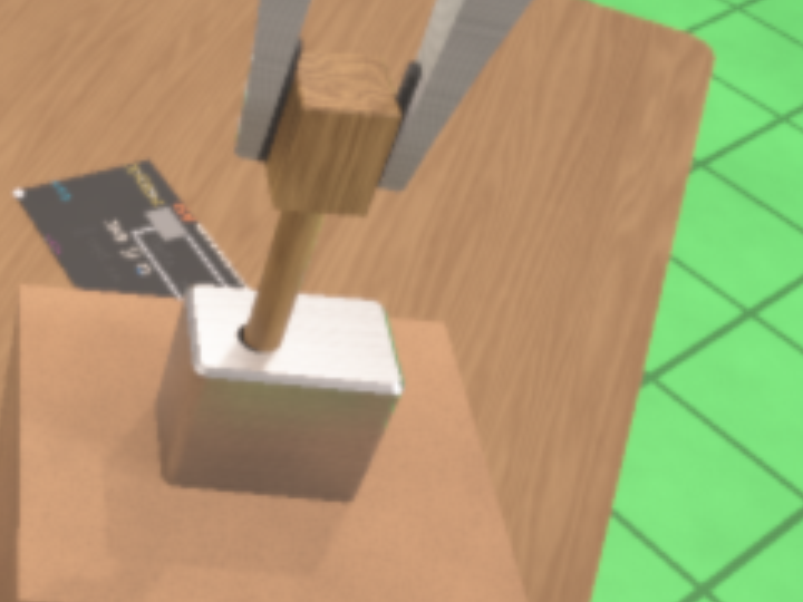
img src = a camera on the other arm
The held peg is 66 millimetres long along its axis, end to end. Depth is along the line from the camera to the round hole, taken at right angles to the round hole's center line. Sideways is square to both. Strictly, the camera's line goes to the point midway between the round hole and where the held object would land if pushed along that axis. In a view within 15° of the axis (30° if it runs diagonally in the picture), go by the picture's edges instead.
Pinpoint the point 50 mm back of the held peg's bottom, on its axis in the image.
(322, 151)
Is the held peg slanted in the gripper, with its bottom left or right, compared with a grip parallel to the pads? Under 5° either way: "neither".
neither
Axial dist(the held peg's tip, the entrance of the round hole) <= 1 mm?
Yes
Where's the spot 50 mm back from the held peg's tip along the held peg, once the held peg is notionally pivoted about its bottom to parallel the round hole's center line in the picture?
(325, 152)
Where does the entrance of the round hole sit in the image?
(256, 337)
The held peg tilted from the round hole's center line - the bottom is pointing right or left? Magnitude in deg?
Right, 1°
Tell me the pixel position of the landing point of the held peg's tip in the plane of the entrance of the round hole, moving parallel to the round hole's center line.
(262, 338)
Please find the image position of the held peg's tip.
(263, 337)
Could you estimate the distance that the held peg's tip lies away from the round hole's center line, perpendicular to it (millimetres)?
1 mm
